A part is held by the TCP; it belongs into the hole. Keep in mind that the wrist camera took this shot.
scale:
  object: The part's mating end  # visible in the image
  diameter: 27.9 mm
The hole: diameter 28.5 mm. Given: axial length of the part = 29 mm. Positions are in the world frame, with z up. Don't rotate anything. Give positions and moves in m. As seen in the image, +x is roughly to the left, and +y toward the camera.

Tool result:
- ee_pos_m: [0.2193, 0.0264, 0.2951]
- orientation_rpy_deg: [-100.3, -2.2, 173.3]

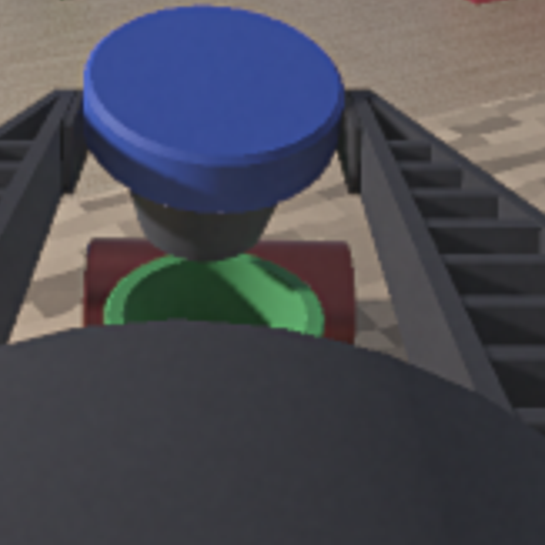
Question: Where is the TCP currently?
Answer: [0.2193, 0.0264, 0.2951]

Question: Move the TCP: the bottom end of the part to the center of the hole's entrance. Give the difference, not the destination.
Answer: [-0.0009, 0.0142, -0.0085]

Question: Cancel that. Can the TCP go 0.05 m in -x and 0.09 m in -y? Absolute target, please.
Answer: [0.1693, -0.0636, 0.2951]
